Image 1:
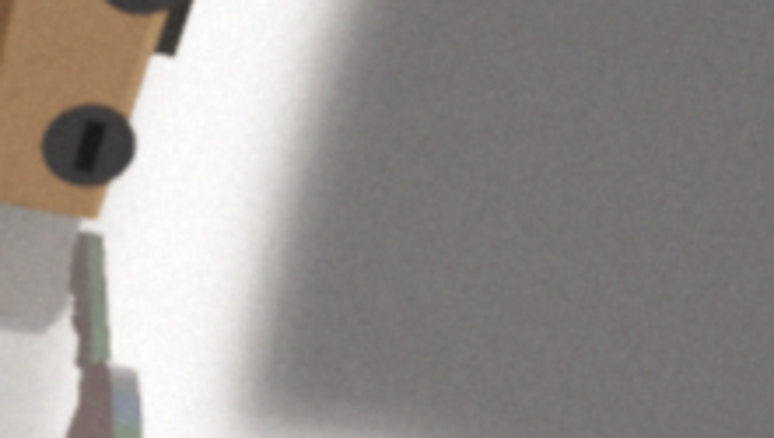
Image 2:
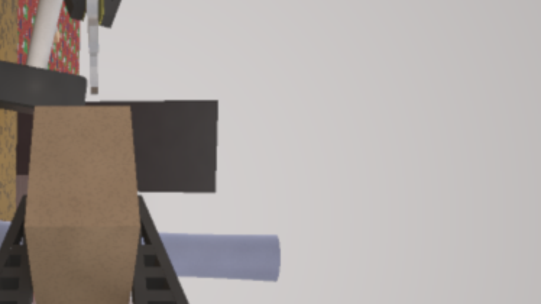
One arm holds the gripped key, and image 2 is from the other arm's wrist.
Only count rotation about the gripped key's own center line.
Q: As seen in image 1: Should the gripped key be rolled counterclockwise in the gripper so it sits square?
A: Yes

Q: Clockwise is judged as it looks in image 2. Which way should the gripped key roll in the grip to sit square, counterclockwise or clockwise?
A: Clockwise

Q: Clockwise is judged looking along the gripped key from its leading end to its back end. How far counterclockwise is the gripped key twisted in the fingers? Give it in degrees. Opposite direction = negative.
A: 19
